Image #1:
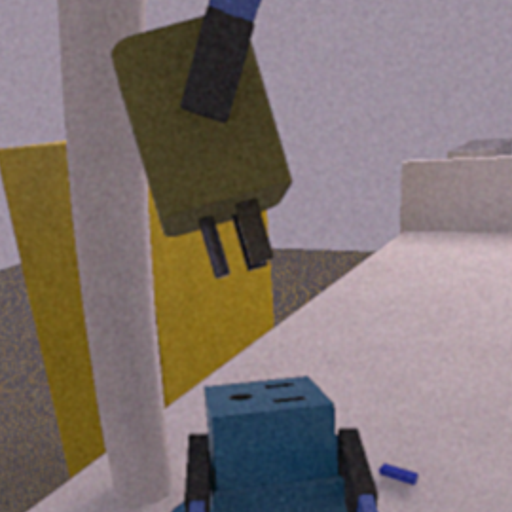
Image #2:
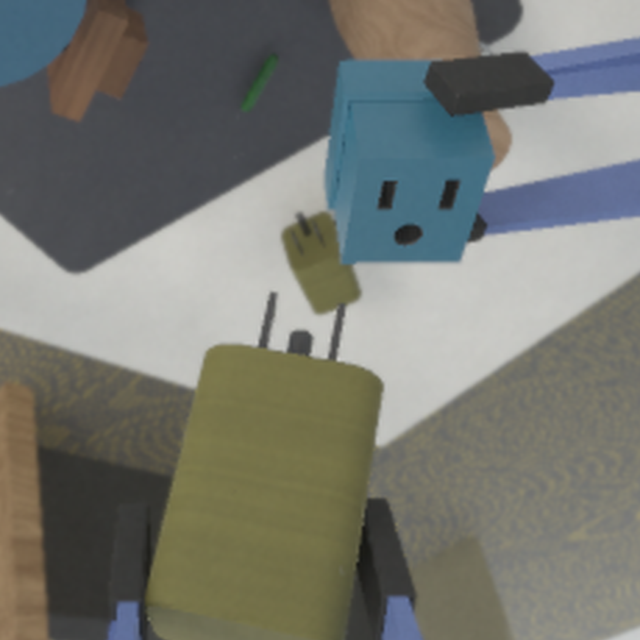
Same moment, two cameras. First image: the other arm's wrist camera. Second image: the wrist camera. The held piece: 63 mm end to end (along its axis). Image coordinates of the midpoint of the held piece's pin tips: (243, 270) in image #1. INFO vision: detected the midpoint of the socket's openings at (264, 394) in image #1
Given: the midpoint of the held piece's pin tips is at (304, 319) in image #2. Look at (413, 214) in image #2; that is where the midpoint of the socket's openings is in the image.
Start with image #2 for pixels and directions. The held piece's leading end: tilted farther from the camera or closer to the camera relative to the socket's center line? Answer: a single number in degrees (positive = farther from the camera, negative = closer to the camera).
-8
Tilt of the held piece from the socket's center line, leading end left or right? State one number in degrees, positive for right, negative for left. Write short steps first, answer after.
Leading end at (304, 319)
50 mm back along its center line: (254, 569)
If it were straight, that would be at (324, 556)
The difference has a component of 76.8 px left
At about 6.02 px/mm, that's 76.8 / 6.02 = 12.8 mm
Its back end leans asin(12.8 / 50) = 15° that way, so its leading end points right
=> 15
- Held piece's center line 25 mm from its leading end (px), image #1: (217, 184)
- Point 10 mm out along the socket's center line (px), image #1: (261, 355)
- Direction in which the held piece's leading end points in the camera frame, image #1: [0.29, 0.96, 0.04]
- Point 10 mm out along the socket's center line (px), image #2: (419, 248)
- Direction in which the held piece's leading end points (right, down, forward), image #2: [0.22, -0.90, 0.37]
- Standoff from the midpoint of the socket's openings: 29.1 mm
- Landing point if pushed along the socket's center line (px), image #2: (295, 214)
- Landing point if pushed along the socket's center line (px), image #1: (250, 370)
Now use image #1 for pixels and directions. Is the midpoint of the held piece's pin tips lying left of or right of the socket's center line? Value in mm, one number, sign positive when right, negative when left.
-3.3
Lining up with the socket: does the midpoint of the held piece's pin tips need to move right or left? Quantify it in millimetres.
3.3 mm right
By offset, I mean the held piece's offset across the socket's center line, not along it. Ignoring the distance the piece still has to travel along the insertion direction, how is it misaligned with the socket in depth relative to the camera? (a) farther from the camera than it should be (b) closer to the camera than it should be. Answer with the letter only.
a
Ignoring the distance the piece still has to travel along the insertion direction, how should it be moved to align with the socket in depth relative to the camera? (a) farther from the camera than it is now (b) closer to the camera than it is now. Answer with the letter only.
b
